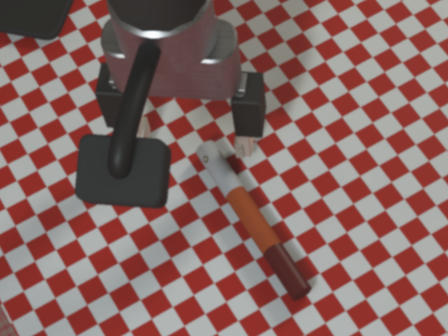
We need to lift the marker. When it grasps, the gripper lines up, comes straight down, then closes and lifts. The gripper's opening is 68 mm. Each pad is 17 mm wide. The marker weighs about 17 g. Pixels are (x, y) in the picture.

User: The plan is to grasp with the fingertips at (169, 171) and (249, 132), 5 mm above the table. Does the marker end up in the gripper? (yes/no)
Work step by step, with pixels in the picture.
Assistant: Way in: clear.
The fingers overlap it by 11 mm from their tips.
Width at the pads: 15 mm
Once gripped, the pads press on it head-on.
Weight: about 17 g
Center of mass: (252, 218), 67 mm horizontally from the middle of where it's gripped
The pads can hold that.
Answer: yes
